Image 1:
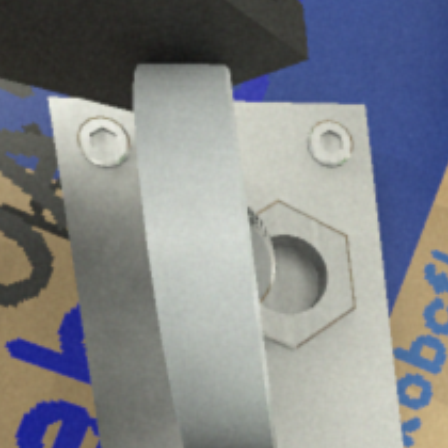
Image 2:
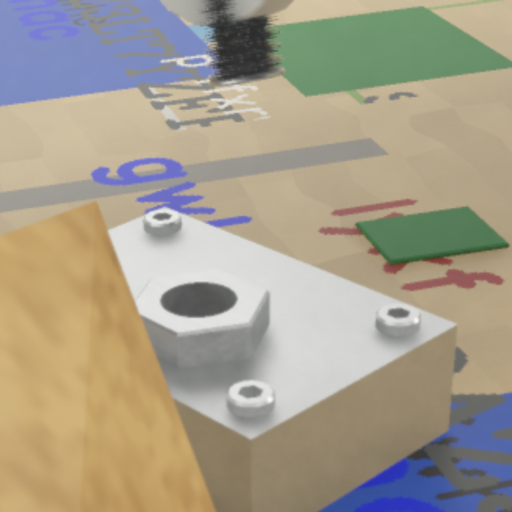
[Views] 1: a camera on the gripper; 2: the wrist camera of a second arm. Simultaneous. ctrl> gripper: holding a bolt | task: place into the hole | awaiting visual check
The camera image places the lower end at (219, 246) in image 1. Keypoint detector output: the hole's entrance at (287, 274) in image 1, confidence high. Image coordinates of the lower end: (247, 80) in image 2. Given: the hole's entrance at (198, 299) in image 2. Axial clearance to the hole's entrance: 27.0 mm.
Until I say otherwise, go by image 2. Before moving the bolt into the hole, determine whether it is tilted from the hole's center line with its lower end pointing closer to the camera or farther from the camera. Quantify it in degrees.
15° closer
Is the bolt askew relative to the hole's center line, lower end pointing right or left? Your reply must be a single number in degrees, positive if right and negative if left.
+8
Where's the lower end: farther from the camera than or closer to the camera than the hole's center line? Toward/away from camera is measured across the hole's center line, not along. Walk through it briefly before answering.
Lower end at (247, 80), hole at (198, 299)
Gap along the axis ≈ 27.0 mm
Pushed straight in, it lands at (249, 276)
Its miss has a component of 21.6 px farther from the camera
Scale that way ≈ 3.42 px/mm
Offset = 21.6 / 3.42 = 6.3 mm
=> Farther
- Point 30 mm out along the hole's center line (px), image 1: (318, 239)
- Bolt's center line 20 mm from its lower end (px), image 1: (216, 280)
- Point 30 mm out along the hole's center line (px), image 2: (191, 74)
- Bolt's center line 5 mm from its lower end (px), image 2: (241, 38)
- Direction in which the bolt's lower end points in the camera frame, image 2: [0.17, 0.94, 0.31]
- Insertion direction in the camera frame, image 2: [0.06, 0.83, 0.55]
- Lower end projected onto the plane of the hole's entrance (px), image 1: (211, 277)
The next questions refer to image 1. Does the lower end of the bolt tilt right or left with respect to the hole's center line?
Right
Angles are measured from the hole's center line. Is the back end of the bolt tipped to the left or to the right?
left
